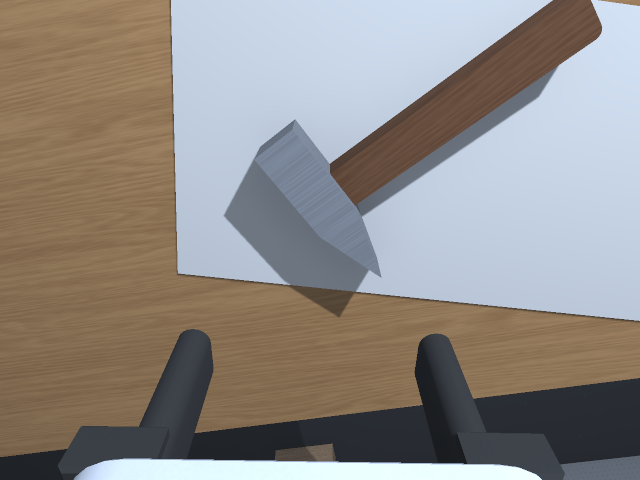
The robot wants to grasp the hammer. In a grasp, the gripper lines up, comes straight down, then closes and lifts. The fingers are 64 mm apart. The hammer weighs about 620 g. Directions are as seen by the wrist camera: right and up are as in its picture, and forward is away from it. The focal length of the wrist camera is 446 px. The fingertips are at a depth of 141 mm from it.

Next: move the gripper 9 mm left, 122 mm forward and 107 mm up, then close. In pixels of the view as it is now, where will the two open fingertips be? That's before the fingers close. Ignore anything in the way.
(247, 118) and (356, 121)

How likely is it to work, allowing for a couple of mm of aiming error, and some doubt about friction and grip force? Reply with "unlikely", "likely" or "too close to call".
unlikely

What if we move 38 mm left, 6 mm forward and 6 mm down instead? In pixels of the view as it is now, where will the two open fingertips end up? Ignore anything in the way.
(100, 368) and (295, 371)

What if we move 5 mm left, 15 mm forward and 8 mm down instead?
(207, 365) and (390, 368)

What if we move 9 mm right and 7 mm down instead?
(242, 377) and (445, 380)

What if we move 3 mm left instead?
(201, 353) and (404, 357)

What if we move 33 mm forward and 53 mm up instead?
(233, 194) and (397, 198)

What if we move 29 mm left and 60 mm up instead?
(122, 161) and (325, 165)

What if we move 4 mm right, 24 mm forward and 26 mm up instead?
(239, 266) and (413, 269)
